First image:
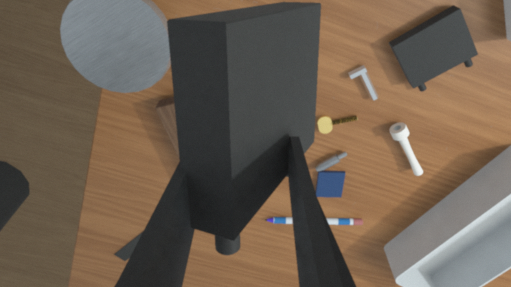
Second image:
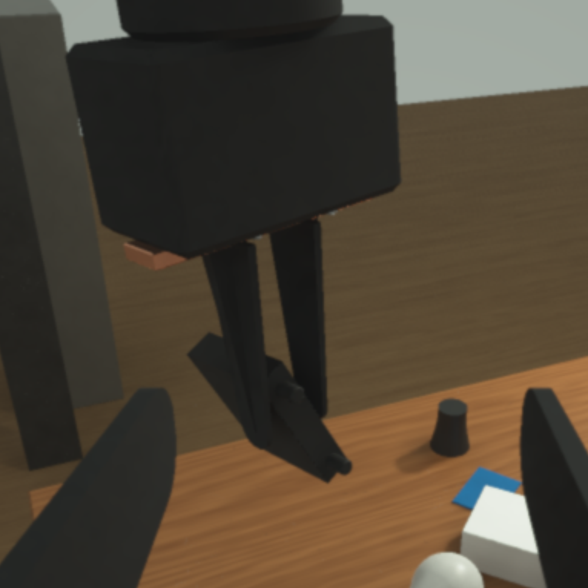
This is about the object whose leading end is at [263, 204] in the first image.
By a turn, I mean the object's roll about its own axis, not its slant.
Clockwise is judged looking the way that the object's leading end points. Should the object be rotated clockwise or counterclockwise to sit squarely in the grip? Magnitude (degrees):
Counterclockwise, 24.5°
